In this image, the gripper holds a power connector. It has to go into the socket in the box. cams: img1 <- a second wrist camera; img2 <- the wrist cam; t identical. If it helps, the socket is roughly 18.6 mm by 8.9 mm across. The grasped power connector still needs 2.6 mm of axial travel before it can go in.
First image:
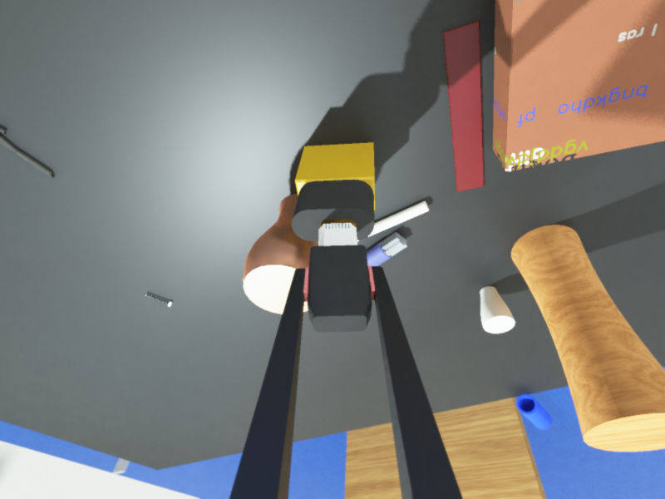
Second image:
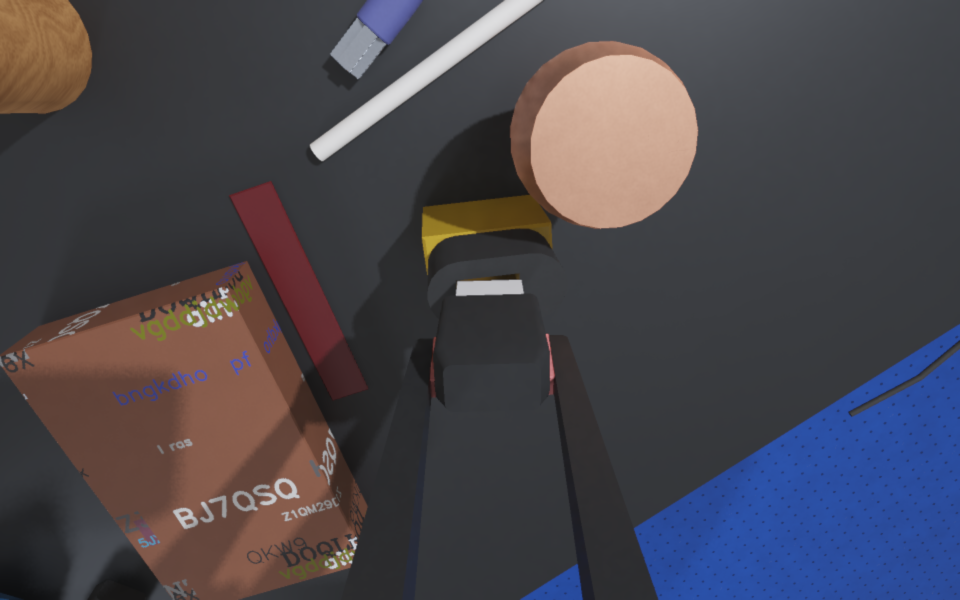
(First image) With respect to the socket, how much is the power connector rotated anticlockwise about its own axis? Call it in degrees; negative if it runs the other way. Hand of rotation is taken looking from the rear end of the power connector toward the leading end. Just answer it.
-4

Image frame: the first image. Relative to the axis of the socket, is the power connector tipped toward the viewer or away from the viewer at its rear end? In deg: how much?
Away, 1°

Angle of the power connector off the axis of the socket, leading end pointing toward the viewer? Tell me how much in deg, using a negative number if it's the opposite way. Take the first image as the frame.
1

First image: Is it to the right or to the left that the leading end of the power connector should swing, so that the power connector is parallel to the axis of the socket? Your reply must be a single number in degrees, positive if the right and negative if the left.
5

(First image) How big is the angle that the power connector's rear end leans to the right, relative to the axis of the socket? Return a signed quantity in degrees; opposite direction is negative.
5
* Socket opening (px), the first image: (337, 226)
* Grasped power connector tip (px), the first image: (337, 229)
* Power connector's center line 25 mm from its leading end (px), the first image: (338, 267)
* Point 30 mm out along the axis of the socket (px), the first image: (333, 270)
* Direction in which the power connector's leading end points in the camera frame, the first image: [-0.01, -0.71, 0.70]
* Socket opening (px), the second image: (488, 291)
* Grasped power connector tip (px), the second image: (489, 294)
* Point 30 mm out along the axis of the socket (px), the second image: (499, 337)
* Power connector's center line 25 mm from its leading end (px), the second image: (490, 330)
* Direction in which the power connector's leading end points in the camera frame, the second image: [0.00, -0.38, 0.93]
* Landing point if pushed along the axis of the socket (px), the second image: (489, 290)
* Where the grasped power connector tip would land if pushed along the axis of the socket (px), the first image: (337, 226)
